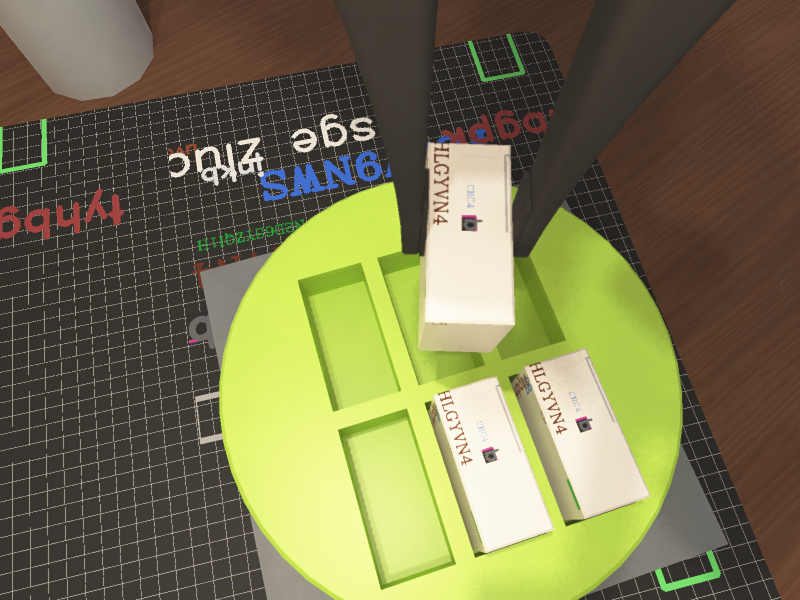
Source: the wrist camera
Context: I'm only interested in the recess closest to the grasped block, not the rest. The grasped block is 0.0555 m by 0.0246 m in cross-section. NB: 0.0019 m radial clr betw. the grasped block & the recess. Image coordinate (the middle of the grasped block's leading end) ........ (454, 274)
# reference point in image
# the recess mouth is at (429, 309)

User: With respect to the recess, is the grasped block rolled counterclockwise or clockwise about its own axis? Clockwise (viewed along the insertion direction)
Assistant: Clockwise
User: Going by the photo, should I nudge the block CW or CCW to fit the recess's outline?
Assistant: Nudge it 19° CCW.
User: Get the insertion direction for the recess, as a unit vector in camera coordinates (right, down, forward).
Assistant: [0.00, 0.36, 0.93]
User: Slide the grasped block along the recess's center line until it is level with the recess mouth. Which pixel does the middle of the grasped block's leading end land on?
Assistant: (445, 314)
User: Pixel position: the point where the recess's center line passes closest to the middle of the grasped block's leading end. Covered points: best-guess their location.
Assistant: (434, 269)
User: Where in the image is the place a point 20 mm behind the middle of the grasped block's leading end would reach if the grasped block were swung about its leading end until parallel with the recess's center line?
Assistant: (459, 250)
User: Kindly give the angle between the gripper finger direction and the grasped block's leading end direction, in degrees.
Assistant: 5
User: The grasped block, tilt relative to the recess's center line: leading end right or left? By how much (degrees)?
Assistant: 2° left
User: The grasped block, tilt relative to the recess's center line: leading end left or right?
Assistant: Left
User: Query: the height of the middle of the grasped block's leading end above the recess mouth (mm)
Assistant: 41.5
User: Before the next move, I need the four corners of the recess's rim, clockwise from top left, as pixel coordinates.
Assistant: (376, 257), (438, 240), (485, 365), (418, 385)
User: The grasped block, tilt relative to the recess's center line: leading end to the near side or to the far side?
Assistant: Far side
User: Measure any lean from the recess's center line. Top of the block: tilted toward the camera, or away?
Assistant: Toward
